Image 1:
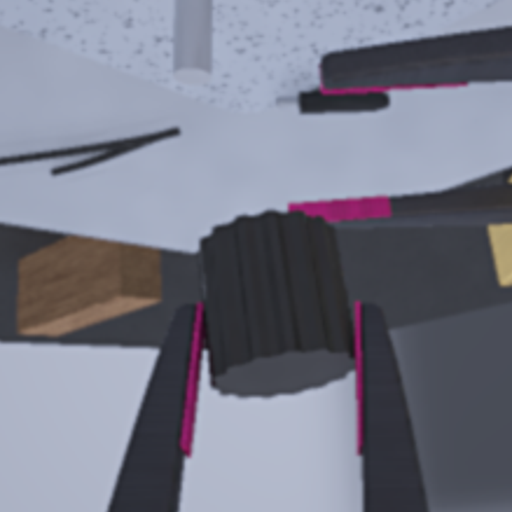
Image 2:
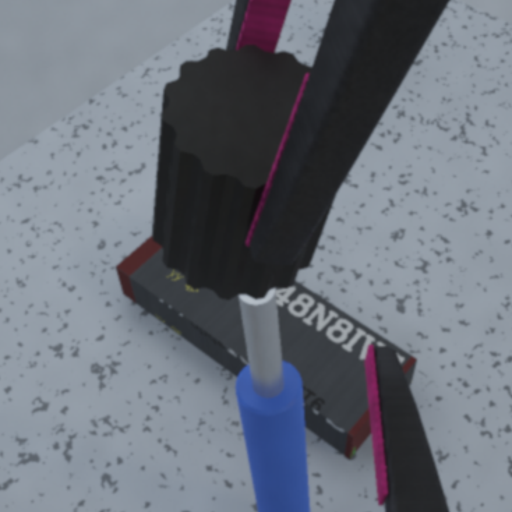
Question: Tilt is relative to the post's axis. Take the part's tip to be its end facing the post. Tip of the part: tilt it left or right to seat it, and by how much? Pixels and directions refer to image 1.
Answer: Right by 6°

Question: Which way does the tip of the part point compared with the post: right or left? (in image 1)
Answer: Left

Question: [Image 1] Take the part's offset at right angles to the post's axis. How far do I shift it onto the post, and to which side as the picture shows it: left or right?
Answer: 11 mm to the left

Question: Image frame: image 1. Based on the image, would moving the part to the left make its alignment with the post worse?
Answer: No

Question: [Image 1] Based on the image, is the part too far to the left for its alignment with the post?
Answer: No

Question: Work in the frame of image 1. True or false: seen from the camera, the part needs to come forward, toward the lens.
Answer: True

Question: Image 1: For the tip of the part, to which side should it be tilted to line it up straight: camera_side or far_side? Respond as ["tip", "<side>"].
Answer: ["tip", "camera_side"]

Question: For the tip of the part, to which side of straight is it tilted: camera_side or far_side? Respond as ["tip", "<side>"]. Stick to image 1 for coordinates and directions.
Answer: ["tip", "far_side"]
